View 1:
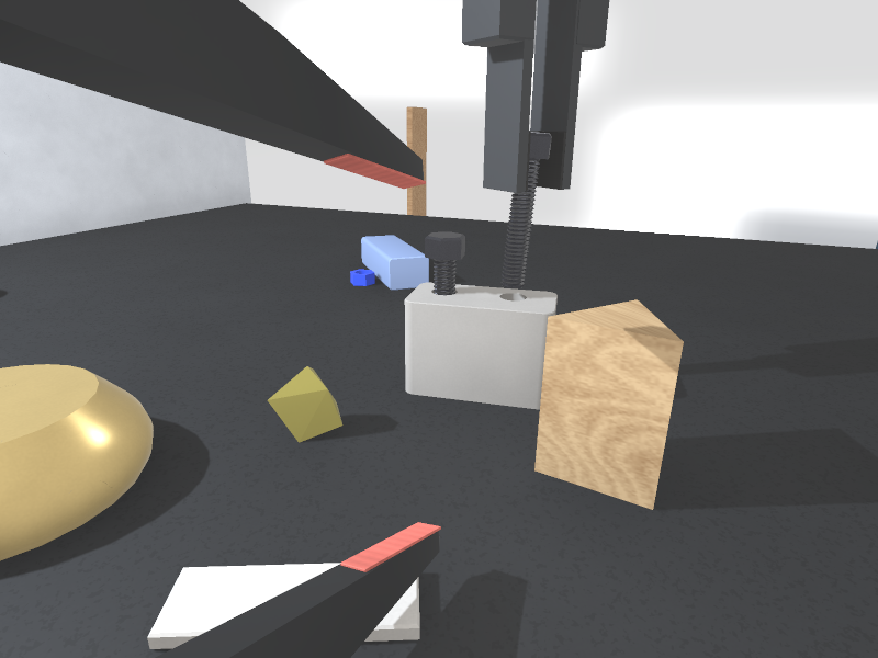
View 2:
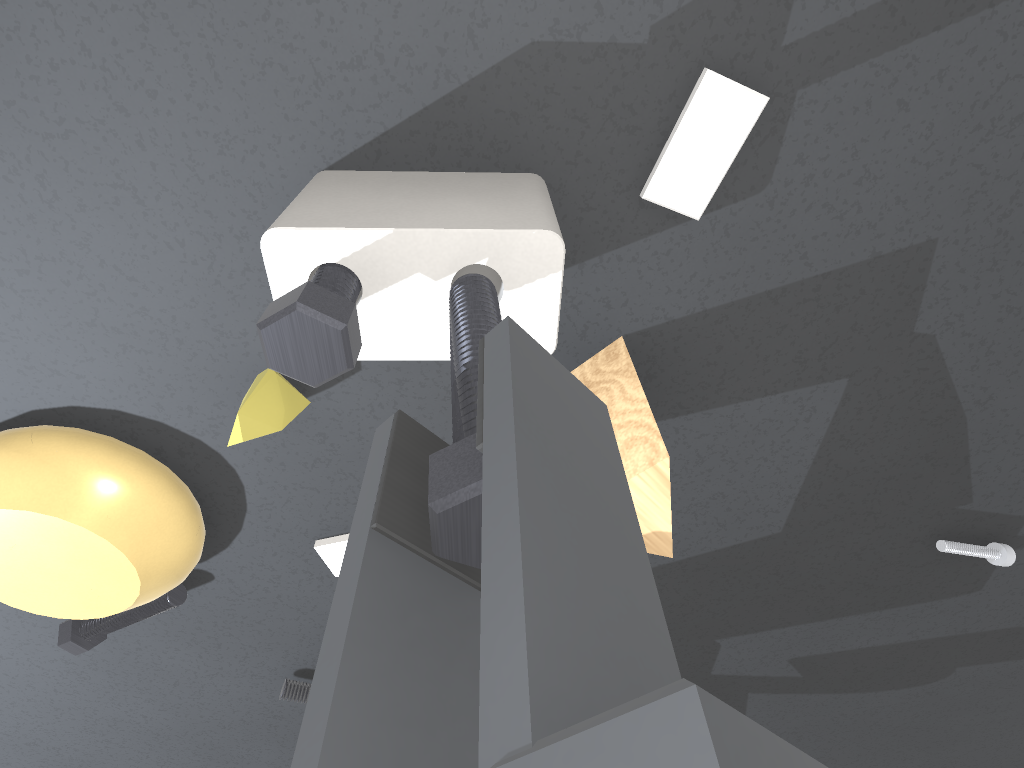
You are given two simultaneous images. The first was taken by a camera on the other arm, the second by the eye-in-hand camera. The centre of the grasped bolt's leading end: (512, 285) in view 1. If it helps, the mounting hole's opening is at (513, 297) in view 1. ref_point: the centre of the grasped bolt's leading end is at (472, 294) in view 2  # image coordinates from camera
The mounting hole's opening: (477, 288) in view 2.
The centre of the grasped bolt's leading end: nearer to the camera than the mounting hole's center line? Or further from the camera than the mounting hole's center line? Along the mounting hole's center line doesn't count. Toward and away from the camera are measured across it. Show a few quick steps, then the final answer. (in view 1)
View 1: leading end at (512, 285), mounting hole at (513, 297)
View 2: leading end at (472, 294), mounting hole at (477, 288)
Let g be the gap along the axis, d the offset away from view 1's camera, and s the offset to the right in view 1
s ≈ -0.7 mm
In view 1 it looks 4.9 mm out along the axis: 0.96 g + 0.29 d = 4.9
In view 2 it looks 1.1 mm out along the axis: 0.43 g - 0.9 d - 0.1 s = 1.1
Solving: g = 4.8 mm, d = 1.1 mm
=> further
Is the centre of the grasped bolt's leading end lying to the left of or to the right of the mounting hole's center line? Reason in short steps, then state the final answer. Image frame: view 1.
Leading end at (512, 285), mounting hole at (513, 297)
Gap along the axis ≈ 4.8 mm
Pushed straight in, it lands at (511, 296)
Its miss has a component of 1.7 px to the left
Scale that way ≈ 2.37 px/mm
Offset = 1.7 / 2.37 = 0.7 mm
=> left
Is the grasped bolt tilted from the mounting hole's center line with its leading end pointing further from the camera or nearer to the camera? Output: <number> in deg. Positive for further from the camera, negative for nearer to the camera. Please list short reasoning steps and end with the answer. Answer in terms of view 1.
If it were straight, the grasped bolt would be seen about 74° from end-on
It's seen about 73° from end-on
Its tail end leans 74 - 73 = 1° nearer to the camera, so its leading end points further from the camera
=> +1
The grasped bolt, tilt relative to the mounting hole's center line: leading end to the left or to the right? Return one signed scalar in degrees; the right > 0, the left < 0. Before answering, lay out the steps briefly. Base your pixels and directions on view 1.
Leading end at (512, 285)
50 mm back along its center line: (527, 163)
If it were straight, that would be at (519, 162)
The difference has a component of 7.7 px to the right
At about 2.58 px/mm, that's 7.7 / 2.58 = 3.0 mm
Its tail end leans asin(3.0 / 50) = 3° that way, so its leading end points to the left
=> -3
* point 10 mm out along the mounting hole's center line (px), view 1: (514, 274)
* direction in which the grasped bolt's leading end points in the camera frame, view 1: [-0.07, 0.93, 0.37]
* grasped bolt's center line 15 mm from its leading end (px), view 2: (476, 331)
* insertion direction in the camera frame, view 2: [-0.03, -0.58, 0.81]
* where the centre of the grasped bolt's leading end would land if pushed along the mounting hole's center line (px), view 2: (473, 284)
